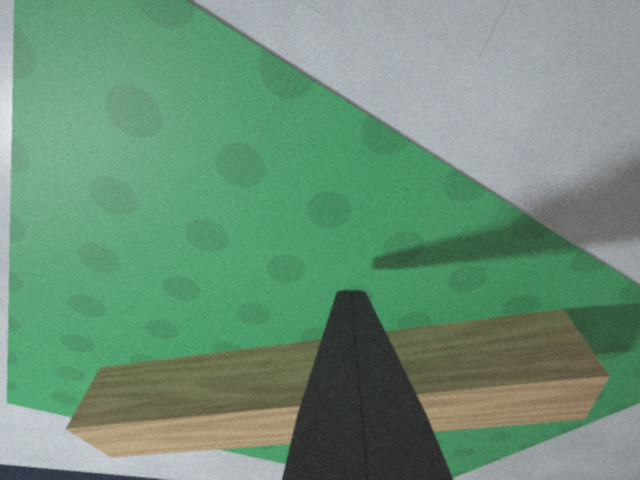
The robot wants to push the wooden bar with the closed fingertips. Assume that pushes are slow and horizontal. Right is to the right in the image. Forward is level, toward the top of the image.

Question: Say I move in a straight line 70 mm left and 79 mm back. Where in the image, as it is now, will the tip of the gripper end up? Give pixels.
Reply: (206, 398)

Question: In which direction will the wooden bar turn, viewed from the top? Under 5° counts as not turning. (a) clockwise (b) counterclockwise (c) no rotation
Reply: b

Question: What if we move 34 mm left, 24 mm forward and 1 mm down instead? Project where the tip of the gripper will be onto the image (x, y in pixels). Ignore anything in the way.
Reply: (249, 241)

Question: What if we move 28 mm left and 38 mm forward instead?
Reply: (265, 207)

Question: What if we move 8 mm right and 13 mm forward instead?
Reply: (375, 268)
